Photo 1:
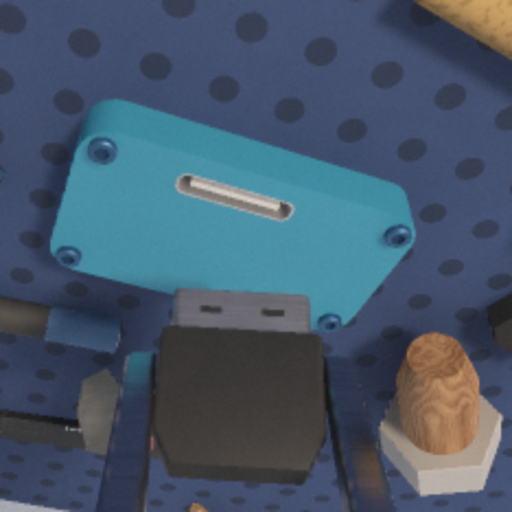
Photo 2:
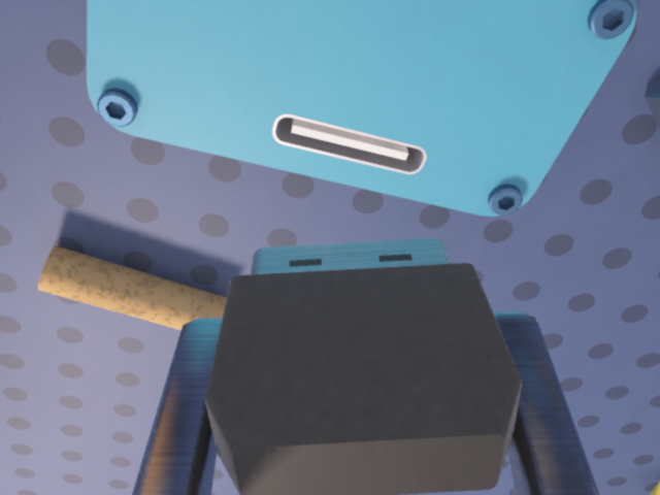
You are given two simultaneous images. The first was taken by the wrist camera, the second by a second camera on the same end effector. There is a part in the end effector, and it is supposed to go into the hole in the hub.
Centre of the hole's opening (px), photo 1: (235, 197)
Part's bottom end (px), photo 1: (241, 297)
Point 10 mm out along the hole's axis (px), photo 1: (235, 227)
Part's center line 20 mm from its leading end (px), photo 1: (239, 385)
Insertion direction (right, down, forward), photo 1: [0.03, -0.71, 0.70]
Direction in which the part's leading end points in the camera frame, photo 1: [0.06, -0.80, 0.59]
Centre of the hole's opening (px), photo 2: (350, 145)
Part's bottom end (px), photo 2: (349, 256)
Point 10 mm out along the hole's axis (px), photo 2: (352, 174)
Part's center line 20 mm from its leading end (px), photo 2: (357, 348)
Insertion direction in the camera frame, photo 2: [-0.01, -0.65, 0.76]
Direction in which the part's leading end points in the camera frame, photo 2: [-0.03, -0.54, 0.84]
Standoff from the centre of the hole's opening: 31.1 mm
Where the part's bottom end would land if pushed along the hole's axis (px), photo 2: (344, 148)
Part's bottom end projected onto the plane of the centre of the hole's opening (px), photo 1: (240, 196)
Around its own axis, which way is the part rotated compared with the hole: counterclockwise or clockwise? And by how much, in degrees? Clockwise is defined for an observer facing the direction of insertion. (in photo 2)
18 degrees counterclockwise
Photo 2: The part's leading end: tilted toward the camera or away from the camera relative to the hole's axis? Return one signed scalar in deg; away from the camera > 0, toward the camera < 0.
8
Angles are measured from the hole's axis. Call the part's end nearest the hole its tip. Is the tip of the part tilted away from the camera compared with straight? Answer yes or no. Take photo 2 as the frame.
yes
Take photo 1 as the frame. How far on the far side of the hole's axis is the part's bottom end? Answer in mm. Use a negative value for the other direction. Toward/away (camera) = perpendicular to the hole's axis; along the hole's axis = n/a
-0.4
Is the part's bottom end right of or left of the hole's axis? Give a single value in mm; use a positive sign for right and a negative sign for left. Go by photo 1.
1.2
